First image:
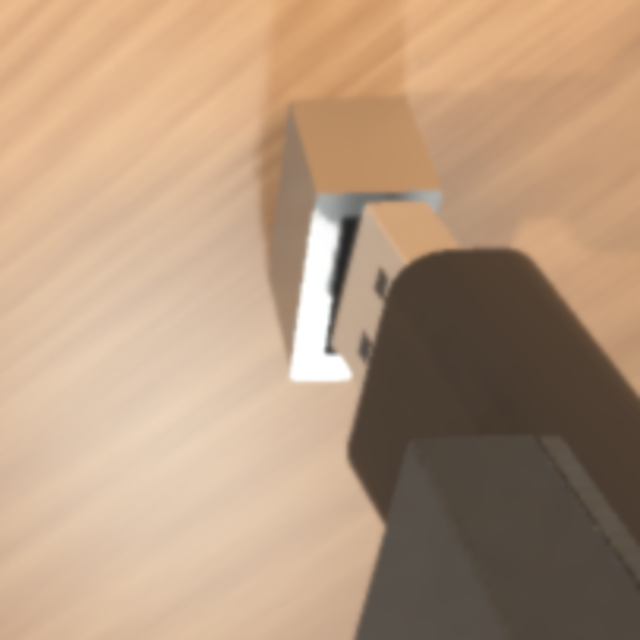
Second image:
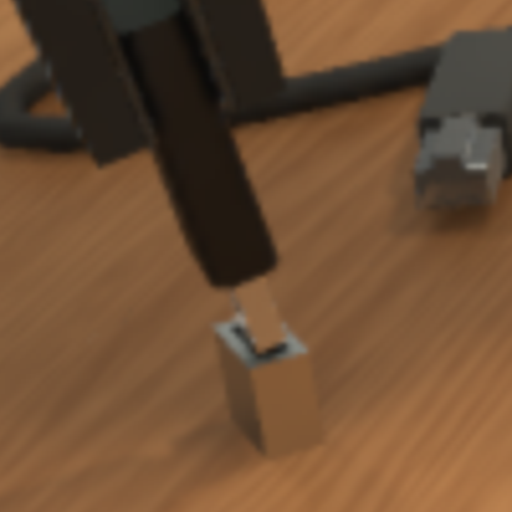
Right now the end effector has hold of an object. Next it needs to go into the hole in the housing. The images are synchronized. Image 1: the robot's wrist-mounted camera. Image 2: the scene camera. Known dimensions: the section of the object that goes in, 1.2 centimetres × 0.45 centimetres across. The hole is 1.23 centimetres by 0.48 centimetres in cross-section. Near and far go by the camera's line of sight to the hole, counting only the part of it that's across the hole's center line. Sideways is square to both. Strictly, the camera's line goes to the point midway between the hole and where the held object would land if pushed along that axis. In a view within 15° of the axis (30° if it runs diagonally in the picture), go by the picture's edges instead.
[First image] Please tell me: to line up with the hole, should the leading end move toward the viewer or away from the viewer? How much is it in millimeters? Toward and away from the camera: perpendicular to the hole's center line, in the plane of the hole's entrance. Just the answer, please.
2.5 mm away

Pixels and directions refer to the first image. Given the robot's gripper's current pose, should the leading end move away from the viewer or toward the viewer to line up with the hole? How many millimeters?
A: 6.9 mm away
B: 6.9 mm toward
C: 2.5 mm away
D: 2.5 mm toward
C

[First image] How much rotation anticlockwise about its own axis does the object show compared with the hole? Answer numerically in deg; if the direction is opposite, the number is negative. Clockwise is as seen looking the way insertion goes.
-5

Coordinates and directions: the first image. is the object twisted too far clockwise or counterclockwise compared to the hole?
clockwise

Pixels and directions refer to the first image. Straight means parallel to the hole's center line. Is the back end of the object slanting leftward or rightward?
It slants rightward.

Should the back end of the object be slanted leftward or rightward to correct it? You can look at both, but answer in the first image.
It should be slanted leftward.
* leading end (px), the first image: [377, 273]
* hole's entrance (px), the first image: [364, 287]
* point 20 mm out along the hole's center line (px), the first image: [412, 444]
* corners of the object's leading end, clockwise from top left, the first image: [364, 201], [427, 199], [389, 342], [329, 344]
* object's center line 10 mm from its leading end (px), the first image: [426, 347]
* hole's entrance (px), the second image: [260, 338]
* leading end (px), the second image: [262, 329]
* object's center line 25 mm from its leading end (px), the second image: [203, 175]
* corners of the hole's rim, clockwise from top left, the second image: [230, 327], [262, 317], [291, 350], [258, 360]
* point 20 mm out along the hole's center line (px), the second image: [236, 208]
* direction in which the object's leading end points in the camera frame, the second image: [0.28, 0.82, 0.50]
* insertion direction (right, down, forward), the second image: [0.13, 0.88, 0.45]
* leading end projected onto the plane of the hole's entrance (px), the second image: [265, 346]
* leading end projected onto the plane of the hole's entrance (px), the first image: [371, 255]

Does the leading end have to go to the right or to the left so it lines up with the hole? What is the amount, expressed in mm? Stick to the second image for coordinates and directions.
0.6 mm left
